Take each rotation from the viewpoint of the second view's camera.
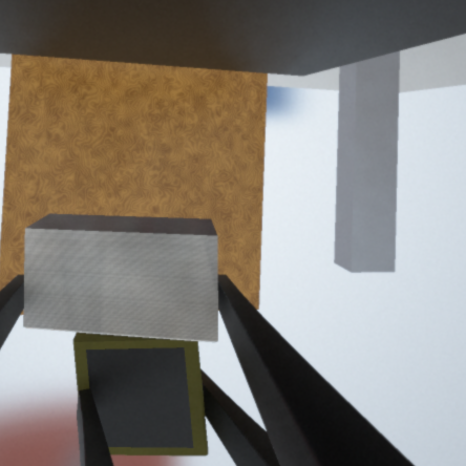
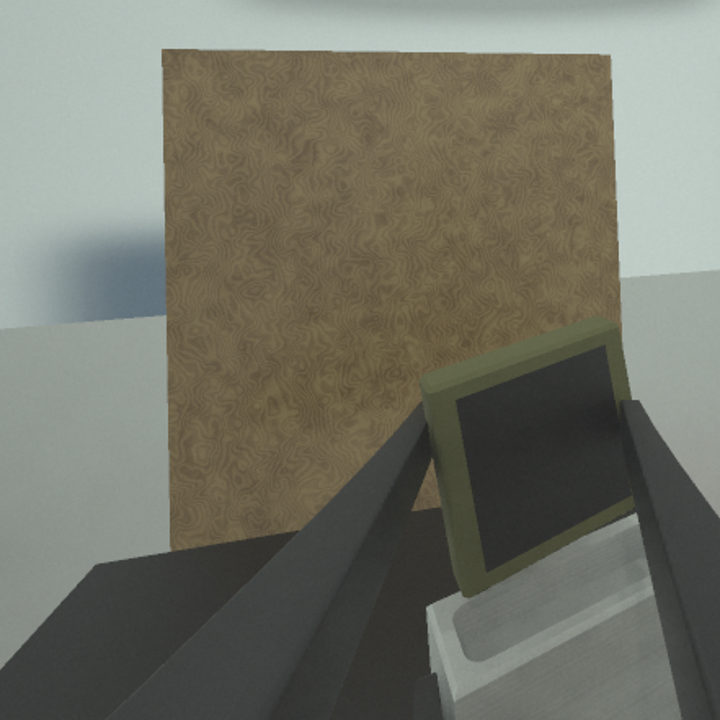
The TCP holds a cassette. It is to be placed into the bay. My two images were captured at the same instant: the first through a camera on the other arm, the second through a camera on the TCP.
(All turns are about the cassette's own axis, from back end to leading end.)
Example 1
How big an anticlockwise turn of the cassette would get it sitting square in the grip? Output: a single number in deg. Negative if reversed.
-26
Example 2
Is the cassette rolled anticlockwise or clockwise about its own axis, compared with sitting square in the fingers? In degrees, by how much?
anticlockwise, 26°
